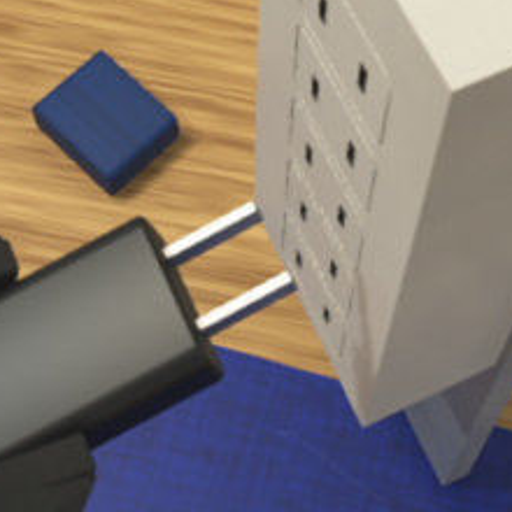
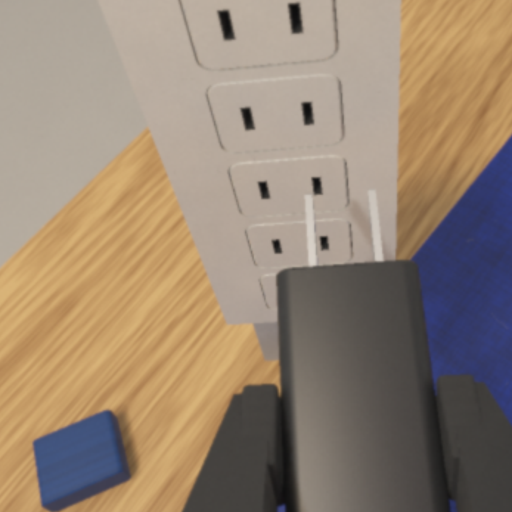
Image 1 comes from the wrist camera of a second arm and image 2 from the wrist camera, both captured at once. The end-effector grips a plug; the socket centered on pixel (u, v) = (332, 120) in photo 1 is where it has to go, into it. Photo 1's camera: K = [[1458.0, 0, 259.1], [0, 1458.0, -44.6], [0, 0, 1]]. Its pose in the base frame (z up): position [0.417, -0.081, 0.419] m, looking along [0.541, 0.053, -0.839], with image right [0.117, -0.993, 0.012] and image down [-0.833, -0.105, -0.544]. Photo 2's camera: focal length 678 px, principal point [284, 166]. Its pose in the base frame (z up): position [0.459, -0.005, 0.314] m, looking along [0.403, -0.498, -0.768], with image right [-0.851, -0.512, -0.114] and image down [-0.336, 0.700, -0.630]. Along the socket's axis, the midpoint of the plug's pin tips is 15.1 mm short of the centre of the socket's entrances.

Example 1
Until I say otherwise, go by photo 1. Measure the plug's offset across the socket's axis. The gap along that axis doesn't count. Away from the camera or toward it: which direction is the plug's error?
Away from the camera.
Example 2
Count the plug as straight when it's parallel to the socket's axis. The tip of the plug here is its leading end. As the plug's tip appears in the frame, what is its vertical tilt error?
Tip tilted up
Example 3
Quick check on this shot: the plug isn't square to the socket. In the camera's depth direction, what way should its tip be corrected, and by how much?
Away from the camera, 13°
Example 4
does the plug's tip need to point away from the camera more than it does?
yes
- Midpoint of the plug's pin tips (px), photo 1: [276, 244]
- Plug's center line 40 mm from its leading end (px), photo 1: [51, 366]
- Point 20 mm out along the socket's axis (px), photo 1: [217, 169]
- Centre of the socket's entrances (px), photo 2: [277, 116]
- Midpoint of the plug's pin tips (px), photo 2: [340, 196]
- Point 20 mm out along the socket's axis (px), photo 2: [278, 192]
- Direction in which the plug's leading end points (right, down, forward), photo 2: [-0.04, -0.90, 0.44]
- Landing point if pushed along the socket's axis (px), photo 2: [336, 141]
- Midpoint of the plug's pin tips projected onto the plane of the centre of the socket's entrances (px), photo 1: [362, 207]
